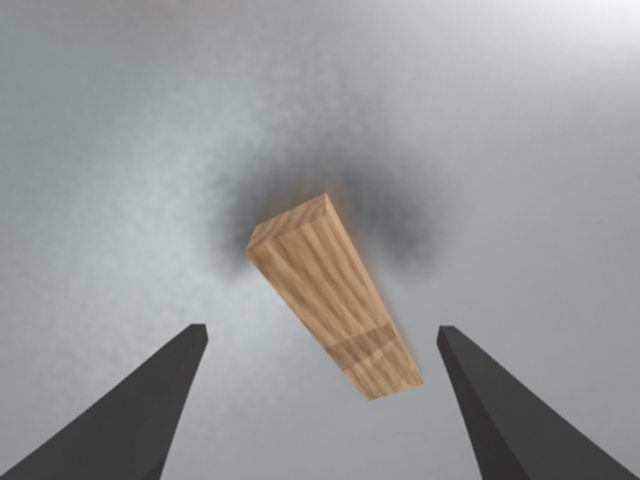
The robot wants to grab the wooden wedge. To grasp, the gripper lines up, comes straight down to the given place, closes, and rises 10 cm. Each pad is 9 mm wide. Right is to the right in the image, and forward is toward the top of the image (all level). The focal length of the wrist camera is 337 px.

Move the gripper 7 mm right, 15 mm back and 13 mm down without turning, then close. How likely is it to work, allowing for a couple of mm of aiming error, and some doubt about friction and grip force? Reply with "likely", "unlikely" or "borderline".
borderline

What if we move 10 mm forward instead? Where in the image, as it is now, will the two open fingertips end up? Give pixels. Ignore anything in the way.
[202, 309] and [442, 311]

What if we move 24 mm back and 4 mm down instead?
[218, 369] and [425, 371]

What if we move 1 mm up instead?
[206, 332] and [438, 334]

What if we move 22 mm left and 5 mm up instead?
[140, 341] and [379, 343]

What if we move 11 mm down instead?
[215, 311] and [429, 312]

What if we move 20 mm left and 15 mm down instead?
[168, 305] and [376, 307]

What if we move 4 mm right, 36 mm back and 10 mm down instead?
[235, 377] and [427, 379]
